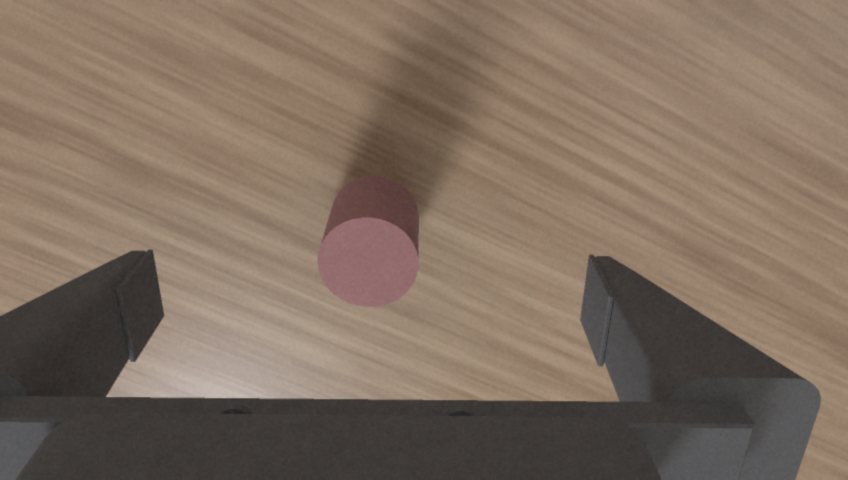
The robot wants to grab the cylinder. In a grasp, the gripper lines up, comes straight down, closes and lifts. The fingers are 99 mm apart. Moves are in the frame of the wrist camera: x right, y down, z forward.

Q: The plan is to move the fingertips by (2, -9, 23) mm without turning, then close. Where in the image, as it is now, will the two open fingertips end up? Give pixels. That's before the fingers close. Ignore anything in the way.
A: (200, 245) and (571, 249)

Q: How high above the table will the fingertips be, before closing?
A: 18 mm

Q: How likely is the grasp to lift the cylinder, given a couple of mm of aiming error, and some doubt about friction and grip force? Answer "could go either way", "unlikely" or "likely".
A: likely

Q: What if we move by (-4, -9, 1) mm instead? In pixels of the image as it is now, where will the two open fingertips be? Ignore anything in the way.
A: (144, 245) and (567, 250)

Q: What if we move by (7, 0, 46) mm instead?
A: (242, 273) and (572, 277)

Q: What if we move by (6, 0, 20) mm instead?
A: (210, 277) and (587, 281)

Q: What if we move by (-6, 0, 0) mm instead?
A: (133, 283) and (558, 287)

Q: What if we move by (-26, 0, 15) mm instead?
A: (80, 279) and (468, 283)
